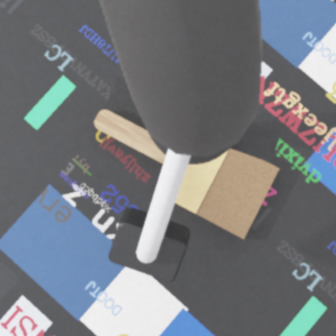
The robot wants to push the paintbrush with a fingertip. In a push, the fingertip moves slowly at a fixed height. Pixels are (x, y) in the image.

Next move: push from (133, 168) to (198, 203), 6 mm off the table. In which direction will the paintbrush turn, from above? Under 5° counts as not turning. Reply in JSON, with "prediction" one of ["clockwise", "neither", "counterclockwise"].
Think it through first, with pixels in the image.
In the image, it goes mostly right.
The center of mass is at (197, 170).
The push's line passes below the center of mass.
Pushing right, below the center of mass, turns it counterclockwise.
Answer: {"prediction": "counterclockwise"}
